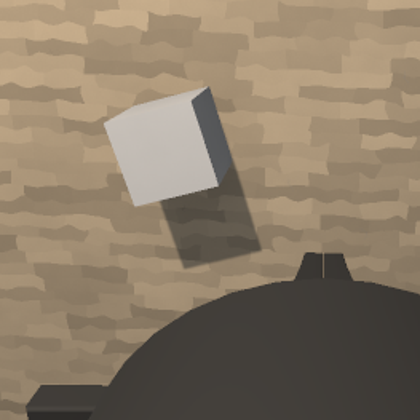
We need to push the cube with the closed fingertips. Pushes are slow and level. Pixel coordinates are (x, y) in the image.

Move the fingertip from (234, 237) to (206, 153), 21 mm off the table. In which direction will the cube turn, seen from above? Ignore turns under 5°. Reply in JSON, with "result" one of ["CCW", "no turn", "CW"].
{"result": "CCW"}
